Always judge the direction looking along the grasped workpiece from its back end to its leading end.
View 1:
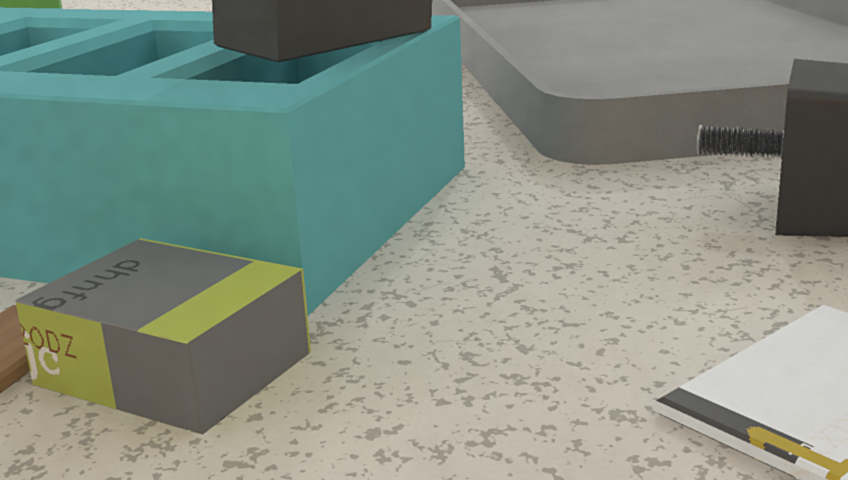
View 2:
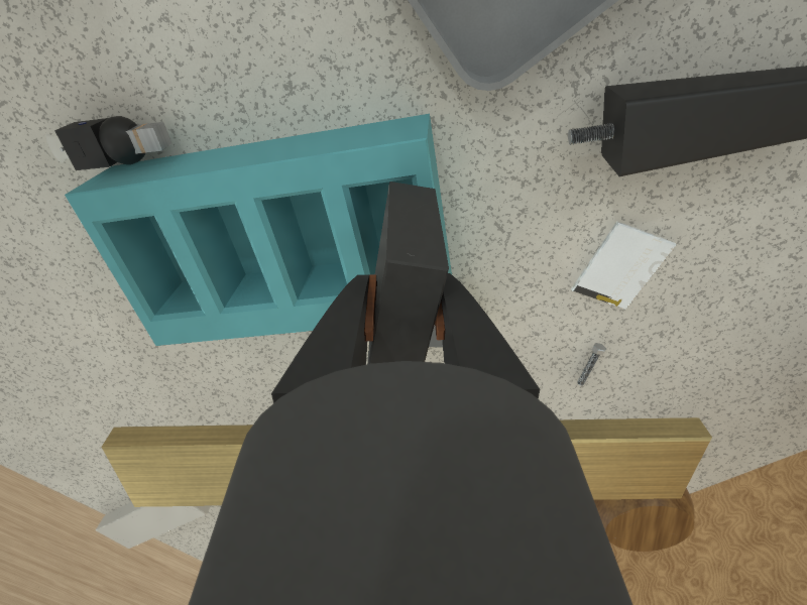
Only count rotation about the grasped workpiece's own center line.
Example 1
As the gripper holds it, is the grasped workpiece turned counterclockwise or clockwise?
clockwise
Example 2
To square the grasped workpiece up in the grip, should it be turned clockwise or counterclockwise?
counterclockwise
